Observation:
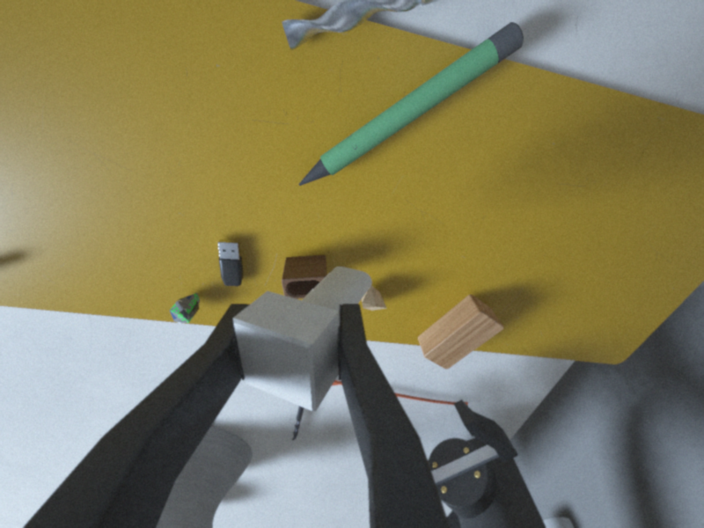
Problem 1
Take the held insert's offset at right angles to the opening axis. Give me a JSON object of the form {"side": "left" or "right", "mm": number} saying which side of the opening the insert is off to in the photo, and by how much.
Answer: {"side": "right", "mm": 26.0}

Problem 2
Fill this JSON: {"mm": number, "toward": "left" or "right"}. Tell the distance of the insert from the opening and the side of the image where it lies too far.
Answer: {"mm": 26.0, "toward": "right"}

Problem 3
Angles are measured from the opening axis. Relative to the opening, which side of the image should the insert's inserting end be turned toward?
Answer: Left

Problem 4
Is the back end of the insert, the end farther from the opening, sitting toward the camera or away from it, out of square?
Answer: Toward the camera

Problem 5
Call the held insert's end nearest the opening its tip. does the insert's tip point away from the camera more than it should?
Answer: yes

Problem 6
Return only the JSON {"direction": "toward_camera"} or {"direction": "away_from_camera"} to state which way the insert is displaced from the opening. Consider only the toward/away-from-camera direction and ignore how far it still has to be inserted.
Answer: {"direction": "toward_camera"}

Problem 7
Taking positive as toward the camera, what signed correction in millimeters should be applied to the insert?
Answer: -27.9 mm
